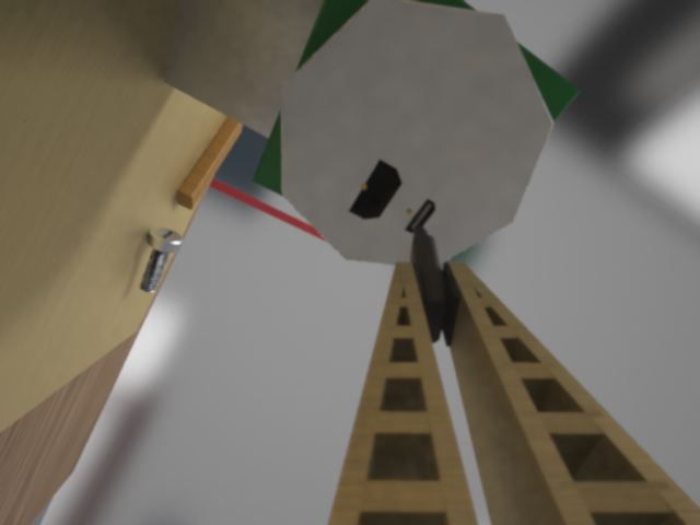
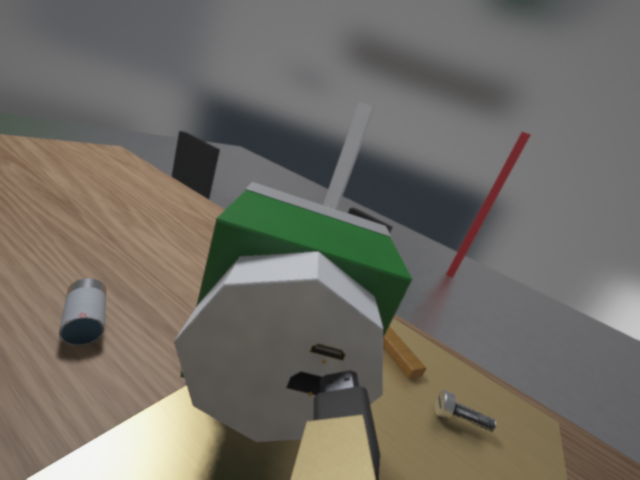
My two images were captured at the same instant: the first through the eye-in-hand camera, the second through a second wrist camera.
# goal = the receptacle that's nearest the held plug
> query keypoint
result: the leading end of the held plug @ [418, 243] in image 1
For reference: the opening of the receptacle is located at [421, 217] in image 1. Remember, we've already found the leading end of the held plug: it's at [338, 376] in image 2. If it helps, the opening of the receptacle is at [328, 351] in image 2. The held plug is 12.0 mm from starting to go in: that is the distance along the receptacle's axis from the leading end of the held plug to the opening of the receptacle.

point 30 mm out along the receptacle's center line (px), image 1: [433, 265]
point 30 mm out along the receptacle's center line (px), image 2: [329, 416]
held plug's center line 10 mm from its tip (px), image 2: [341, 398]
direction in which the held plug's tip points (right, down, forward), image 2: [-0.06, -0.38, 0.92]
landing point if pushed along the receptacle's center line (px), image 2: [337, 354]
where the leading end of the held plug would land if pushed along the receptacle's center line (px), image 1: [415, 225]

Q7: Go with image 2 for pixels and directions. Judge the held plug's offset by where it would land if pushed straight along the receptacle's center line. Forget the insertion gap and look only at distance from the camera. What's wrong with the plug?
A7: Too far from the camera.

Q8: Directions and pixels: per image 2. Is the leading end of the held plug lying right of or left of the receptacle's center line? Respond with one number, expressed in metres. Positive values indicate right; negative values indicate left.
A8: +0.0037

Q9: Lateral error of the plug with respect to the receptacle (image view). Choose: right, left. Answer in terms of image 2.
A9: Right

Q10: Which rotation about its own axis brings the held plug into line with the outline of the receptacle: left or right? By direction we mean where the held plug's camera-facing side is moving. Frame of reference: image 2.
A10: right

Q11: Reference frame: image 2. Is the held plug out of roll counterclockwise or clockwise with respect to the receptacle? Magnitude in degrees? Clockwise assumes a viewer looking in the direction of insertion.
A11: 29 degrees counterclockwise

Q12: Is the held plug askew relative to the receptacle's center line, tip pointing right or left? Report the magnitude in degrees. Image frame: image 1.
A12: 2 degrees right

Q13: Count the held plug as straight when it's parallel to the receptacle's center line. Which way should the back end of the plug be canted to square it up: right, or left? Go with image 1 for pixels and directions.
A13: It should be canted right.
